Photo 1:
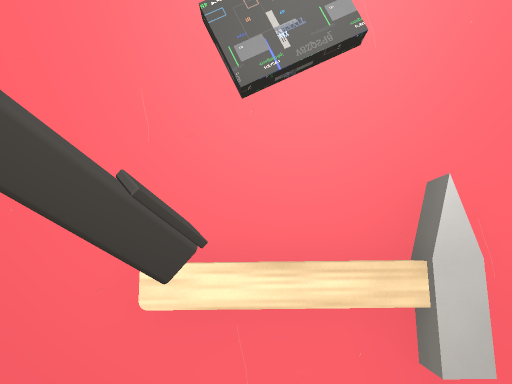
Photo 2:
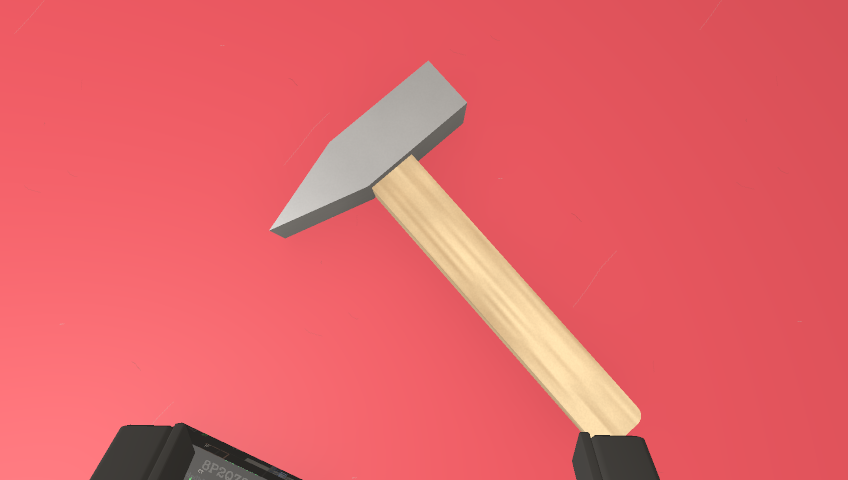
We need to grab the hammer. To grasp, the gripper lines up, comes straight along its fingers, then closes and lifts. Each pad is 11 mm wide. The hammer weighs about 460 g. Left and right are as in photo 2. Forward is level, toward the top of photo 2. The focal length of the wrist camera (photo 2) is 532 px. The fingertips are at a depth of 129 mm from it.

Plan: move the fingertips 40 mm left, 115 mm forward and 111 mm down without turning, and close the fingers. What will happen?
A finger hits the hammer on the way in.

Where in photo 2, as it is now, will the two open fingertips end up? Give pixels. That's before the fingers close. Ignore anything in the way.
(224, 132) and (418, 135)
